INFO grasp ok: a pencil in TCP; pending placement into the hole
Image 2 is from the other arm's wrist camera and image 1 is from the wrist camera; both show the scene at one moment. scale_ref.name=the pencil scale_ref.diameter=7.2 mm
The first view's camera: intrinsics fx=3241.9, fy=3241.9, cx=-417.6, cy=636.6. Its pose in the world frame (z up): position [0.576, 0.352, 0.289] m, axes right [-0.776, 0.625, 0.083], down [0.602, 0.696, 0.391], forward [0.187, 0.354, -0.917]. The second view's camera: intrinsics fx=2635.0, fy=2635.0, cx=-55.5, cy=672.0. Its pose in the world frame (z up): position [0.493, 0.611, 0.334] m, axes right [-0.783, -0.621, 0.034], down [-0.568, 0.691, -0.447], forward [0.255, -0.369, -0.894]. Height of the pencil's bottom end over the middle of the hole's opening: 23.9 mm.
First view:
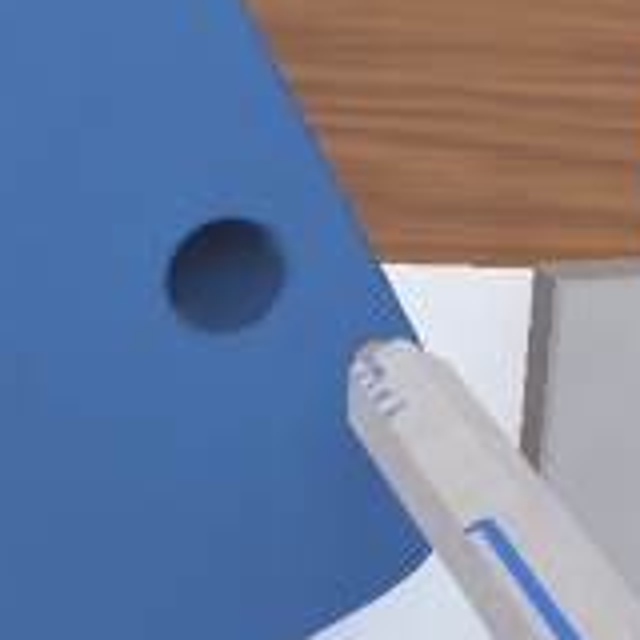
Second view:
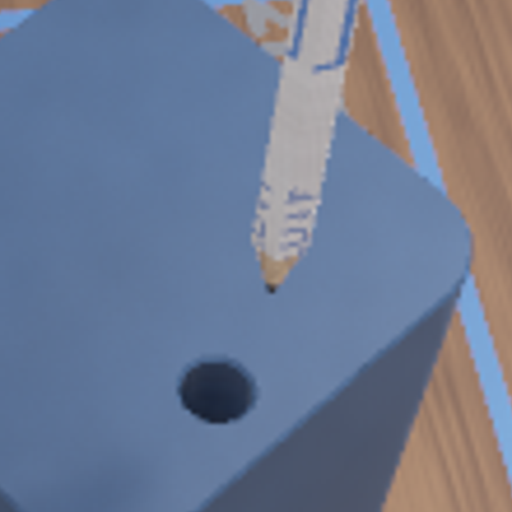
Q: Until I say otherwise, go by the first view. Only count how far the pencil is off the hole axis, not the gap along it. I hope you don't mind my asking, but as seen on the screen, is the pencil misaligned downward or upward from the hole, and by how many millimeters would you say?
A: Upward, 2.5 mm
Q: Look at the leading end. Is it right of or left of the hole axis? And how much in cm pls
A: 0.26 cm right
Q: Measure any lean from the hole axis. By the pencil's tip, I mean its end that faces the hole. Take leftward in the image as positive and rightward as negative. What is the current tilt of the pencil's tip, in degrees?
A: -4.7°
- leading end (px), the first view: [364, 345]
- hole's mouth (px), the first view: [228, 279]
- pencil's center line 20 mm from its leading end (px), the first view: [437, 446]
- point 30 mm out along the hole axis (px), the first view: [350, 413]
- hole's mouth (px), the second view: [216, 389]
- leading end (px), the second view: [270, 291]
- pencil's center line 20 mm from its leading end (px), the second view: [294, 171]
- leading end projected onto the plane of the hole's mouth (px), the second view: [242, 404]
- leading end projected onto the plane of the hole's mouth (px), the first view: [265, 245]
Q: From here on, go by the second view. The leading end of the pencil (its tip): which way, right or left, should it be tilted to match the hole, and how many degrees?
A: Left, 1.9°
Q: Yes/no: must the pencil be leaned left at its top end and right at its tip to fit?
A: no
